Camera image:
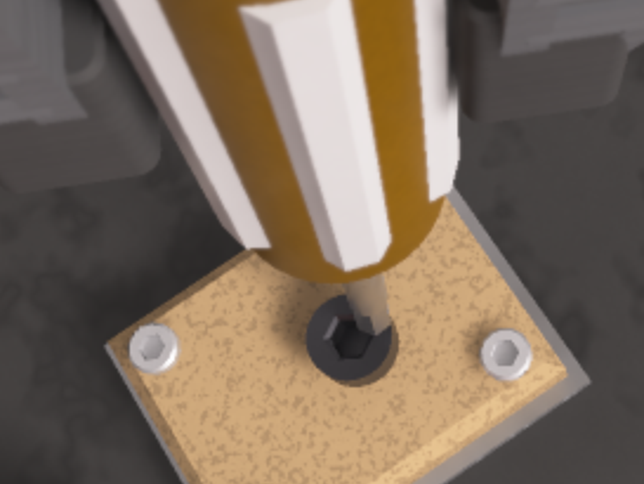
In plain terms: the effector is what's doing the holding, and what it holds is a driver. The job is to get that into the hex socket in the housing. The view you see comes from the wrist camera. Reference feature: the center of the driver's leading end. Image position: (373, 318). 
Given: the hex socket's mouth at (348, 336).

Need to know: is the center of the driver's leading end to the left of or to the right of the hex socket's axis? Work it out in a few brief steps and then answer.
Tip at (373, 318), hex socket at (348, 336)
Gap along the axis ≈ 1.4 mm
Pushed straight in, it lands at (375, 320)
Its miss has a component of 26.2 px to the right
Scale that way ≈ 7.79 px/mm
Offset = 26.2 / 7.79 = 3.4 mm
Answer: Right

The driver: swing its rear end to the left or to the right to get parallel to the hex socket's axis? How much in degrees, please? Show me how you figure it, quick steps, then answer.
Tip at (373, 318)
50 mm back along its center line: (336, 175)
If it were straight, that would be at (277, 214)
The difference has a component of 56.2 px to the right
At about 11.08 px/mm, that's 56.2 / 11.08 = 5.1 mm
Its rear end leans asin(5.1 / 50) = 6° that way, so its tip points to the left
Answer: 6 degrees left

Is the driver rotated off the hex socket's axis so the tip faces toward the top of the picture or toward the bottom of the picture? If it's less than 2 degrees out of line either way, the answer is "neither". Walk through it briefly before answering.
Tip at (373, 318)
50 mm back along its center line: (336, 175)
If it were straight, that would be at (277, 214)
The difference has a component of 38.4 px toward the top of the picture
At about 10.85 px/mm, that's 38.4 / 10.85 = 3.5 mm
Its rear end leans asin(3.5 / 50) = 4° that way, so its tip points toward the bottom of the picture
Answer: Down

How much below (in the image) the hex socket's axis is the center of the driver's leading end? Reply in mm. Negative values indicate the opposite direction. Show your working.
Tip at (373, 318), hex socket at (348, 336)
Gap along the axis ≈ 1.4 mm
Pushed straight in, it lands at (375, 320)
Its miss has a component of 15.8 px toward the top of the picture
Scale that way ≈ 7.83 px/mm
Offset = 15.8 / 7.83 = 2.0 mm
Answer: -2.0
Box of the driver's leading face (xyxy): [356, 301, 390, 335]
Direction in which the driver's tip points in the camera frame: [0.00, 0.35, 0.94]
